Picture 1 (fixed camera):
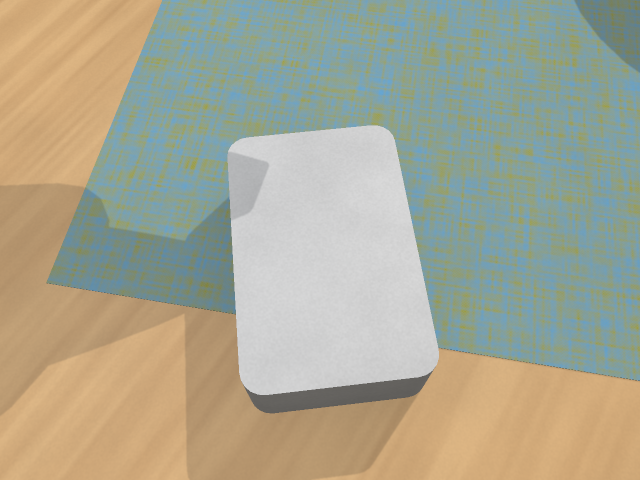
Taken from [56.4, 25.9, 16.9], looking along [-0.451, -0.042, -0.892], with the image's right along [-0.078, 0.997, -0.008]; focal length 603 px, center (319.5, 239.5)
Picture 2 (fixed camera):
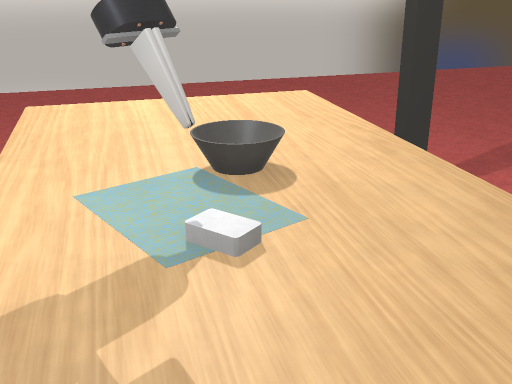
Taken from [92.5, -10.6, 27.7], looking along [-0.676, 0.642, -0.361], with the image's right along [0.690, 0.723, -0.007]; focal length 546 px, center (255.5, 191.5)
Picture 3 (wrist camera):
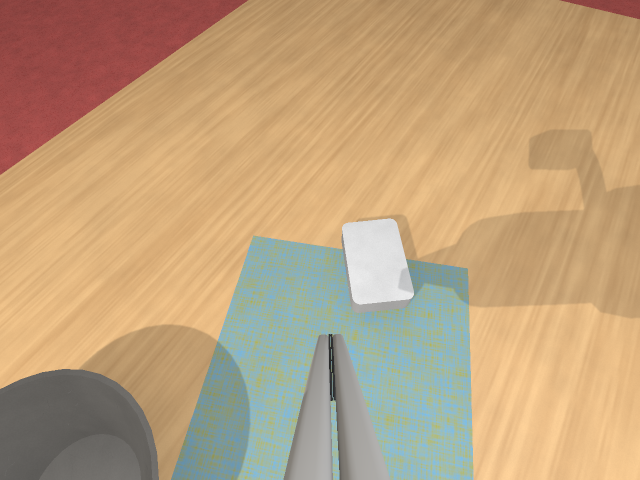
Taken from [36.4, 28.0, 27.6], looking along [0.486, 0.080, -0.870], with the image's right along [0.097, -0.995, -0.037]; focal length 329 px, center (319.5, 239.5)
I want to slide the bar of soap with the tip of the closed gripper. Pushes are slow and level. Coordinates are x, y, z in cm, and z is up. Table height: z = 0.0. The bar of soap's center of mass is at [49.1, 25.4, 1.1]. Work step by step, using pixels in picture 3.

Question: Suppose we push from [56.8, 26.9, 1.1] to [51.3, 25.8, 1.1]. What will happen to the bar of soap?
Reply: Center of mass: [374, 264]
Path: [360, 192] to [370, 242]
The line of the push goes through the center of mass.
That leaves almost no lever to turn it.
Answer: It slides along with almost no turn.
